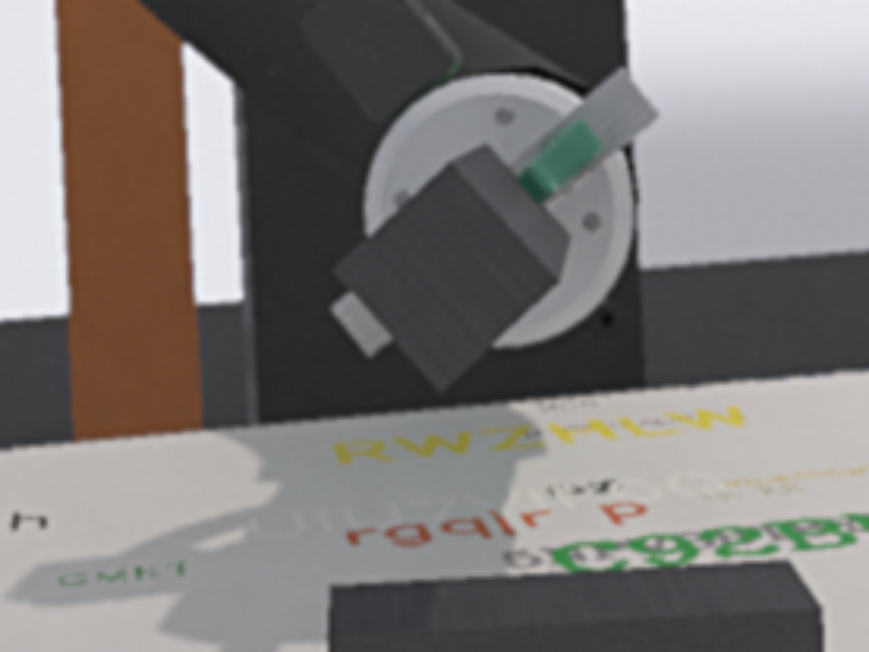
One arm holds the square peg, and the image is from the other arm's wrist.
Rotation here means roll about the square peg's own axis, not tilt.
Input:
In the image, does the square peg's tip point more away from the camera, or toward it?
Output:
toward
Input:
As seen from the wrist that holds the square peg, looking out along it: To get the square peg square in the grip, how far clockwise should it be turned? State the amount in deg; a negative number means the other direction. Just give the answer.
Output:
-3
